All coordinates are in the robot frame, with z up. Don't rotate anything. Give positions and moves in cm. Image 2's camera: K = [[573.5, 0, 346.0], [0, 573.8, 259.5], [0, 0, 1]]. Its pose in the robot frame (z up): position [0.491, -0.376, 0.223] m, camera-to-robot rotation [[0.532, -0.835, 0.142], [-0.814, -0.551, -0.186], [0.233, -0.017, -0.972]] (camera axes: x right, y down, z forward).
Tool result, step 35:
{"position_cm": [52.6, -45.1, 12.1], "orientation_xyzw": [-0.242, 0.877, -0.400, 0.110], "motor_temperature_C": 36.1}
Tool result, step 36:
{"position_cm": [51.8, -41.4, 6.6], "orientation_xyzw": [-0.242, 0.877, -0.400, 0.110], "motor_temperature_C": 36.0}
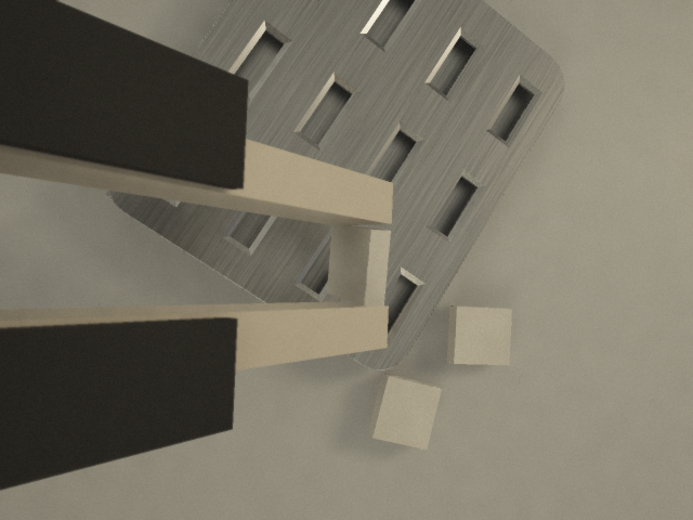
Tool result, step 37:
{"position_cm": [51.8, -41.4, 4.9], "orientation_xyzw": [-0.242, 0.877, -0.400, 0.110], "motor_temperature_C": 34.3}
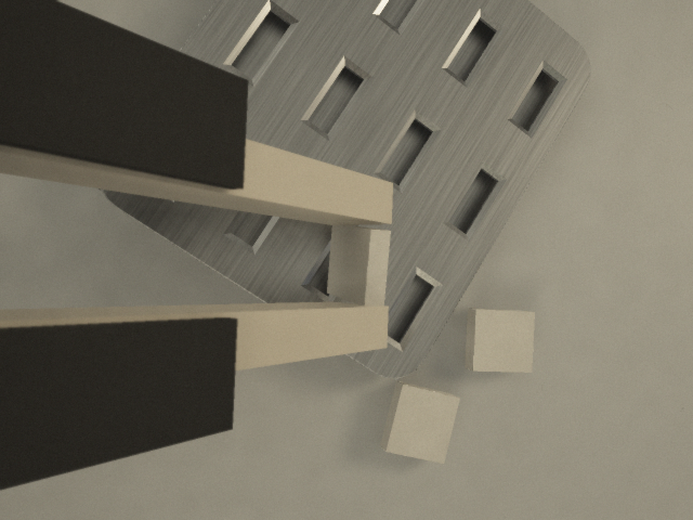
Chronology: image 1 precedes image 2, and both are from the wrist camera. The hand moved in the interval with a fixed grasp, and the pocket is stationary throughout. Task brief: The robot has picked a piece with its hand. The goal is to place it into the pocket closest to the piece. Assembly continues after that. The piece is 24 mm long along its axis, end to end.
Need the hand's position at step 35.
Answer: [52.6, -45.1, 12.1]
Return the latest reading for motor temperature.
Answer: 34.3 C
